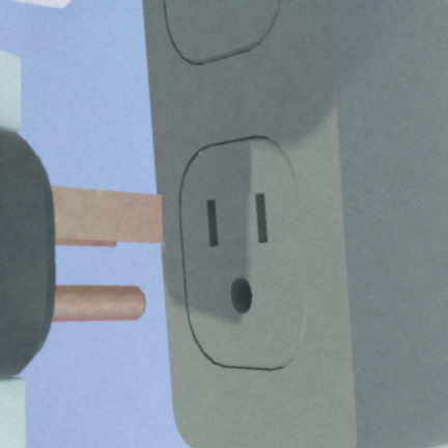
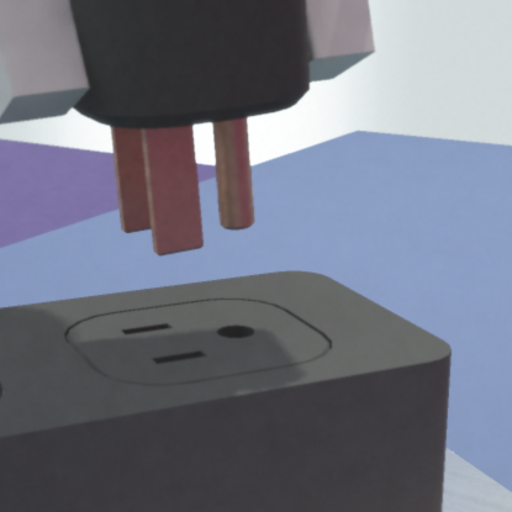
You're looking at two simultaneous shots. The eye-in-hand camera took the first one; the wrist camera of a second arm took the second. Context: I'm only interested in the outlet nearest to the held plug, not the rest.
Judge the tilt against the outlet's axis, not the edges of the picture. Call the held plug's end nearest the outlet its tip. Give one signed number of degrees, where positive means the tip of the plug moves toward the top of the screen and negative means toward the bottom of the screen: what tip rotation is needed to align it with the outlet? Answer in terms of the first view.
4
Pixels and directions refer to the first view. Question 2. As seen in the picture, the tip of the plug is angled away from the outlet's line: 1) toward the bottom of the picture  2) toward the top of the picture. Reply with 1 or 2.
1
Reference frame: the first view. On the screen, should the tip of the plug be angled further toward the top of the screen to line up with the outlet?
Yes
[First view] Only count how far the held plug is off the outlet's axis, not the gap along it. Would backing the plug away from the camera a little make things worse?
Yes
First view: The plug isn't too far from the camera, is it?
Yes, it is.
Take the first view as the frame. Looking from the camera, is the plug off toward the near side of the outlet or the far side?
Far side
